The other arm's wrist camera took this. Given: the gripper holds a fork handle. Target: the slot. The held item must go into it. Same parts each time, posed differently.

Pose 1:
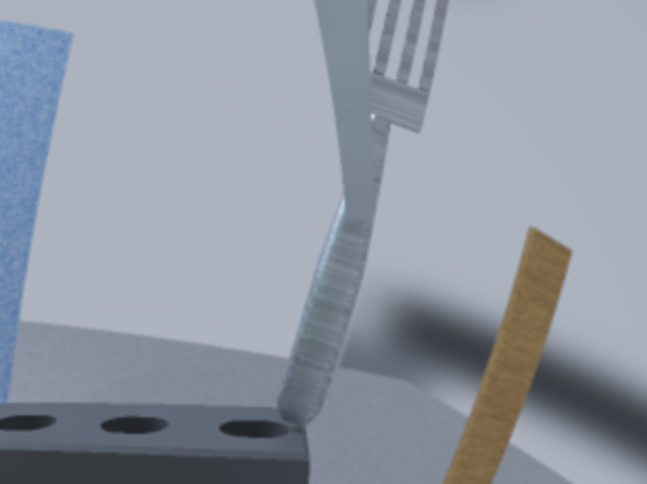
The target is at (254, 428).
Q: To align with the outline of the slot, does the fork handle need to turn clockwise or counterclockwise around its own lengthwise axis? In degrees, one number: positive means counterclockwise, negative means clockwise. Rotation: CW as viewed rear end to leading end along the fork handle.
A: -1

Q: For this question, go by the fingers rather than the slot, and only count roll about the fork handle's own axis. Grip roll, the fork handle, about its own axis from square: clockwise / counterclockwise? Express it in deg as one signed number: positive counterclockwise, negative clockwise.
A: 10

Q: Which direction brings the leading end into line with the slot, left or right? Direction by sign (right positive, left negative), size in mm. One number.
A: -8.9

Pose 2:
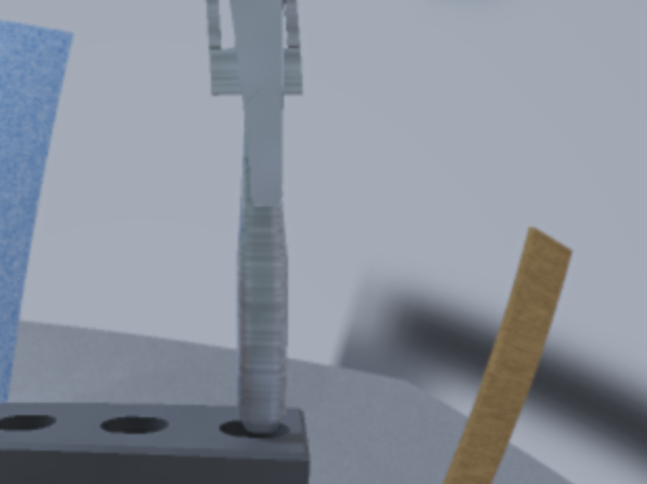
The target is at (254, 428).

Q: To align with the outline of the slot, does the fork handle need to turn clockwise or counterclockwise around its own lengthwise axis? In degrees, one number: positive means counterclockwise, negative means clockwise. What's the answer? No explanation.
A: -1

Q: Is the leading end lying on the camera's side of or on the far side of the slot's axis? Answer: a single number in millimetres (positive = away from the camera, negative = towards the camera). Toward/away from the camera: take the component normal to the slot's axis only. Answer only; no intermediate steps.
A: -5.6

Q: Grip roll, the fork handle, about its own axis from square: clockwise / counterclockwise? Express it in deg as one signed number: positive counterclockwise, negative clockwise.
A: 2

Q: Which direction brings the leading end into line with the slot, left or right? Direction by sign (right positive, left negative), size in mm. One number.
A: -1.4

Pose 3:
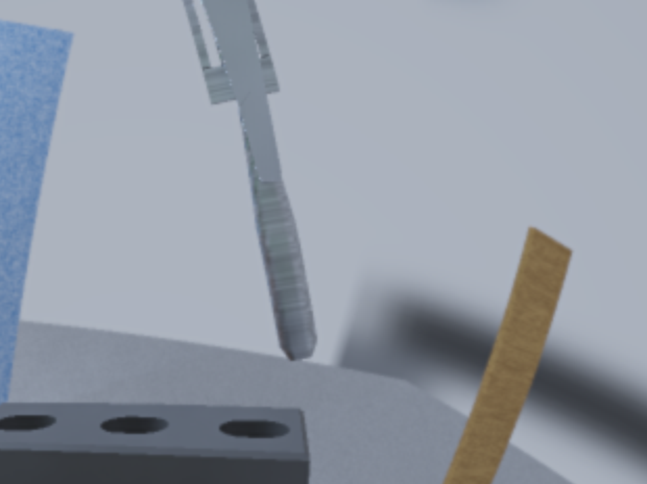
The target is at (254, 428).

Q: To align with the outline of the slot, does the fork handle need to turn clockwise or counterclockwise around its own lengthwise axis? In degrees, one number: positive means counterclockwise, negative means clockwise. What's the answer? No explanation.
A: 0

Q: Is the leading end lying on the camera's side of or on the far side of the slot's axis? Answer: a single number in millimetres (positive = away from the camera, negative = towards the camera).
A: 30.5

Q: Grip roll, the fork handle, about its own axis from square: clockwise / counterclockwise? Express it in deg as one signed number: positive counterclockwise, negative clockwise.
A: 0

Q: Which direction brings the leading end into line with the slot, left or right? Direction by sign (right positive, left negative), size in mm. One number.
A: -11.1

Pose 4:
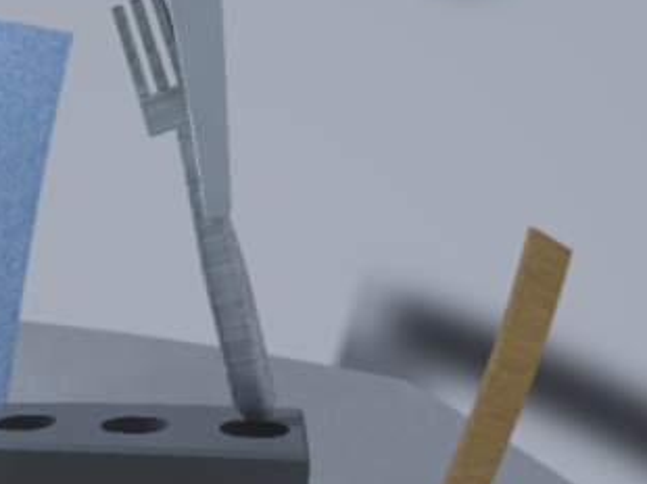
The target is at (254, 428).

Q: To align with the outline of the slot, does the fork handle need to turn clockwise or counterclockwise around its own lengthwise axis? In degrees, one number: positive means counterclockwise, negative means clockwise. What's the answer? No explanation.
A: 16

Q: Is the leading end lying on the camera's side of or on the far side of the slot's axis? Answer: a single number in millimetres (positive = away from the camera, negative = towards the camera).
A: 5.4

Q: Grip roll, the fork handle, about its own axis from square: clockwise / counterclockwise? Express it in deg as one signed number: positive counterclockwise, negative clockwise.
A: -23

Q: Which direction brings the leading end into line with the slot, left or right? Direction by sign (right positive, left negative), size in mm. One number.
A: -0.8

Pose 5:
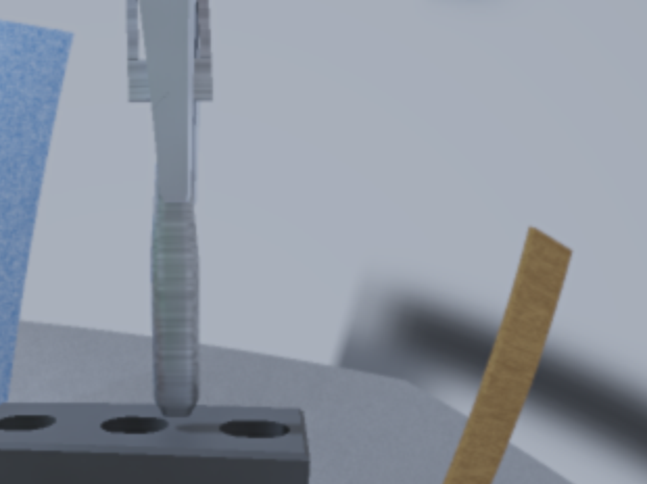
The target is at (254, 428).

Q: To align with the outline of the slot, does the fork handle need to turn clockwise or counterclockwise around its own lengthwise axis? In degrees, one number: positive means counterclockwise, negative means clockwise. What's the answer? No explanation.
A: -10

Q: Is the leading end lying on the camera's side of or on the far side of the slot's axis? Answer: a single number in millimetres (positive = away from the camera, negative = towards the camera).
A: 0.6

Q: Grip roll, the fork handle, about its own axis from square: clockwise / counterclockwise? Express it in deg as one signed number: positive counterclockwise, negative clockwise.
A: 10

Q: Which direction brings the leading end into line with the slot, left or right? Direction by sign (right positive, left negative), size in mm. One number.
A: 18.0

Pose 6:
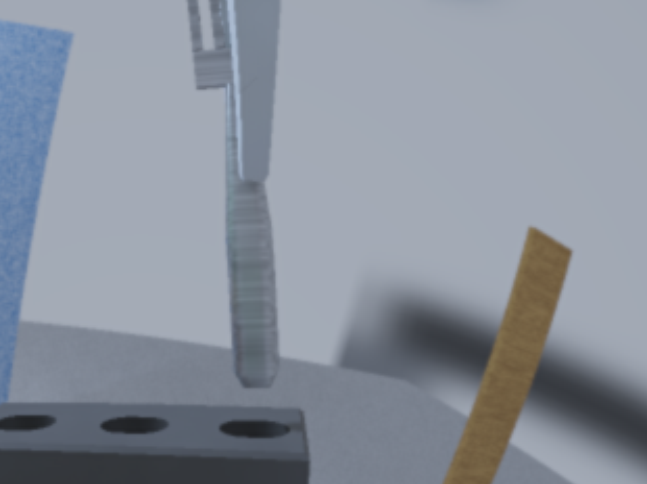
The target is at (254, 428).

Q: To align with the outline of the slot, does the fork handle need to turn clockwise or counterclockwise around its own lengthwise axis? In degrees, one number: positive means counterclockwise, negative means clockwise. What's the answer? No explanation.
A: 0

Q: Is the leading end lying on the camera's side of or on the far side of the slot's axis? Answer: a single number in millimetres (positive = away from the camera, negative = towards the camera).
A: 1.6

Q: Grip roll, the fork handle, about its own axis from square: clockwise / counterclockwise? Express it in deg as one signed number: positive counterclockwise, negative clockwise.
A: -10

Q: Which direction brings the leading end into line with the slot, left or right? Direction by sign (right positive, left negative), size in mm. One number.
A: -0.4

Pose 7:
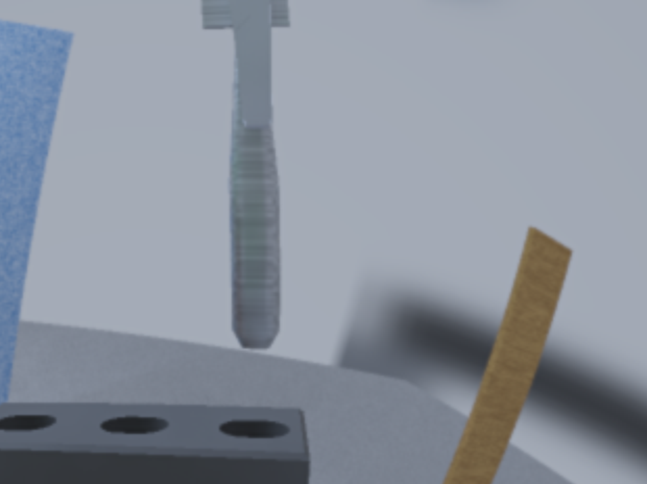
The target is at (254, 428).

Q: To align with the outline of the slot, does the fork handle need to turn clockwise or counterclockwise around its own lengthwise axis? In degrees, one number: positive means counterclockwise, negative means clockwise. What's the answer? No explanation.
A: 0

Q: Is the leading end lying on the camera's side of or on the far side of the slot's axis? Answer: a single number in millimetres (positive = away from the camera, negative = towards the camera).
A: 0.0

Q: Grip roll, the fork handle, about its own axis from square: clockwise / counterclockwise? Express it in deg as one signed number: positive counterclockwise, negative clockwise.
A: 0

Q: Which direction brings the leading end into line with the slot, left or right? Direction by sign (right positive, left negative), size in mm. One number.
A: 0.0

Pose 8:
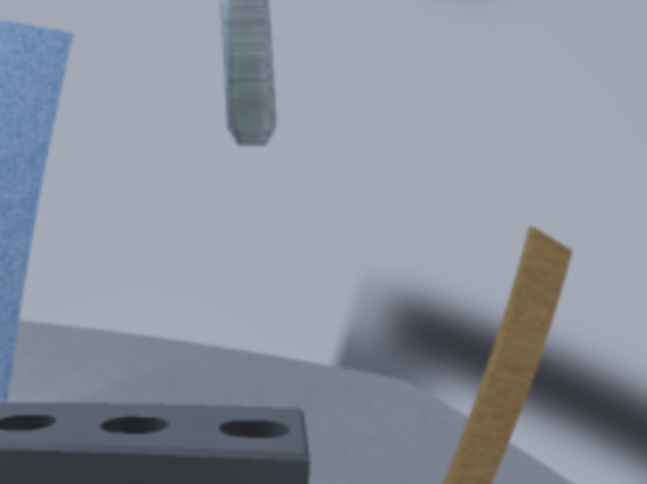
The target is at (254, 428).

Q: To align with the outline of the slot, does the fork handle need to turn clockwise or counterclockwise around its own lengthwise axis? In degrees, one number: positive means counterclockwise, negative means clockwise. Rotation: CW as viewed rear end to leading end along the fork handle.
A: 0

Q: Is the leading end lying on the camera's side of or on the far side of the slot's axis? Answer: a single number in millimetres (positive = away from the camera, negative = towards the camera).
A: 0.5

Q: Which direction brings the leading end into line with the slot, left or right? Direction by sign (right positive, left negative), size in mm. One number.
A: 0.1
